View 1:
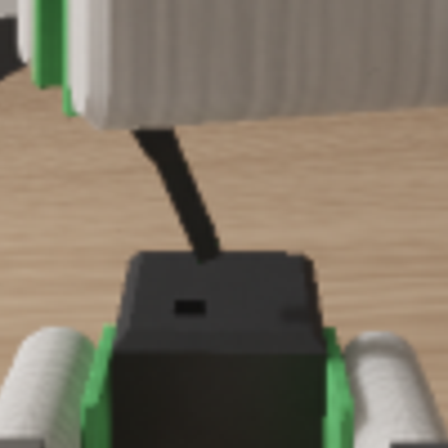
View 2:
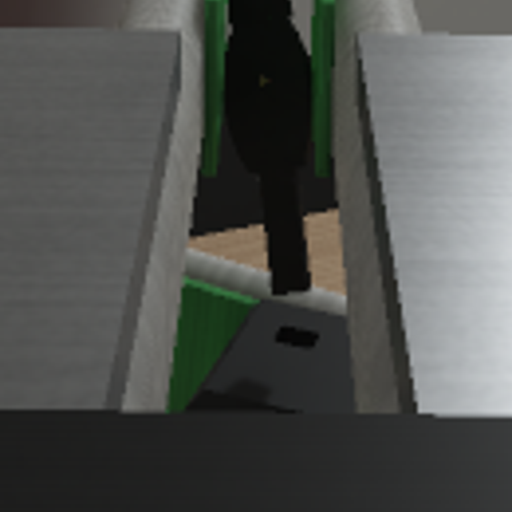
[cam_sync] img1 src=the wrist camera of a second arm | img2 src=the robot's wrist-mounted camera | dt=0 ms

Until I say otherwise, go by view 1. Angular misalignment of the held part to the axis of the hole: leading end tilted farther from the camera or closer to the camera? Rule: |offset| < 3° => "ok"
Farther
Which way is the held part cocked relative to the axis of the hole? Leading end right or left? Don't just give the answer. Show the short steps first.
Leading end at [208, 249]
10 mm back along its center line: [174, 170]
If it were straight, that would be at [210, 153]
The difference has a component of 35.3 px left
At about 10.2 px/mm, that's 35.3 / 10.2 = 3.5 mm
Its tail end leans asin(3.5 / 10) = 20° that way, so its leading end points right
Answer: Right
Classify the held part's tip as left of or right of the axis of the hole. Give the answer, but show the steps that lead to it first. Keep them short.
Leading end at [208, 249], hole at [190, 307]
Gap along the axis ≈ 6.2 mm
Pushed straight in, it lands at [207, 308]
Its miss has a component of 16.8 px right
Scale that way ≈ 9.88 px/mm
Offset = 16.8 / 9.88 = 1.7 mm
Answer: Right
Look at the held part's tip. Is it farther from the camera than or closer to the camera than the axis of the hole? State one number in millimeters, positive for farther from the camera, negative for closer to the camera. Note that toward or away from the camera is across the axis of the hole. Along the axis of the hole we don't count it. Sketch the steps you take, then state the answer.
View 1: leading end at [208, 249], hole at [190, 307]
View 2: leading end at [292, 292], hole at [296, 337]
Let g be the gap along the axis, d the offset away from view 1's camera, and s the offset to the right in view 1
s ≈ 1.7 mm
In view 1 it looks 5.7 mm out along the axis: 0.93 g + 0.36 d = 5.7
In view 2 it looks -0.6 mm across the axis (right is positive): 0.96 d - 0.29 s = -0.6
Solving: g = 6.2 mm, d = -0.1 mm
Answer: -0.1
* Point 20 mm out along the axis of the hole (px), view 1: [193, 116]
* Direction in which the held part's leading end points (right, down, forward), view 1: [0.30, 0.83, 0.46]
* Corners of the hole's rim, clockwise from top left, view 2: [282, 324], [321, 333], [311, 350], [272, 341]
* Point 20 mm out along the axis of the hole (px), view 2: [300, 165]
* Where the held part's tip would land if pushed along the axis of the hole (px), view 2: [290, 345]
